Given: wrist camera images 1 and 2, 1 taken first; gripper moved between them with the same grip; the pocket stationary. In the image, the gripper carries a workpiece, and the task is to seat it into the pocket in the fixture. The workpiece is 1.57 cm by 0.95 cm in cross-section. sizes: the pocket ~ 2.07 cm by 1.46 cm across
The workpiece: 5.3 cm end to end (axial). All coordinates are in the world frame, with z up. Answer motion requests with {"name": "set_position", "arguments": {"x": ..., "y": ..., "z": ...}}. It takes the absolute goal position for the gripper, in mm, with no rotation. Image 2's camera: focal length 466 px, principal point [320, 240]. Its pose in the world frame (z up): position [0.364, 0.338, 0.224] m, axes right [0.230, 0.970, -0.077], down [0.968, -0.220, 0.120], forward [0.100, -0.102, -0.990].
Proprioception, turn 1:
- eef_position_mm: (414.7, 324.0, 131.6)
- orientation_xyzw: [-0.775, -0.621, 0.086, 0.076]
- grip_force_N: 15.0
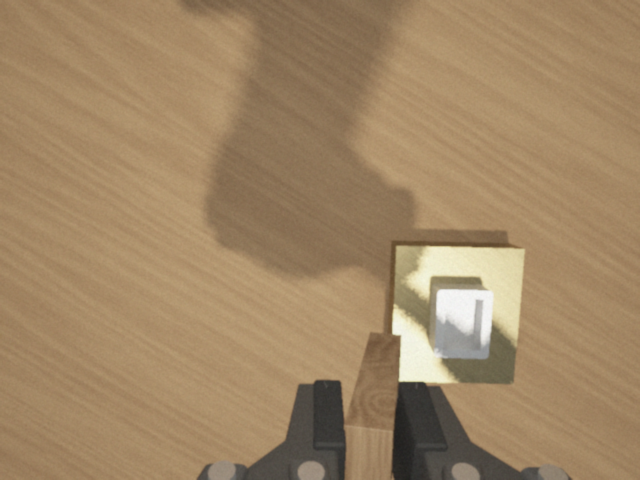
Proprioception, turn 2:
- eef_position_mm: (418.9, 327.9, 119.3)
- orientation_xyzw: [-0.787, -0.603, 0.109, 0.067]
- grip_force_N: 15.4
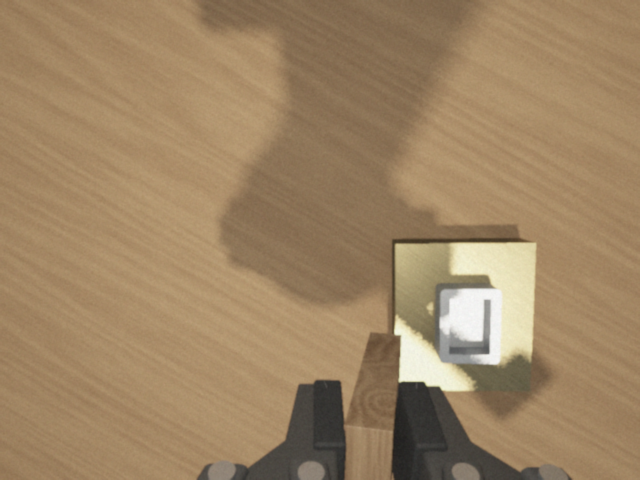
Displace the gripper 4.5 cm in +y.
{"name": "set_position", "arguments": {"x": 418.9, "y": 372.9, "z": 119.3}}
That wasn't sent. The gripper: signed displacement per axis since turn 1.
(4.2, 3.9, -12.3)
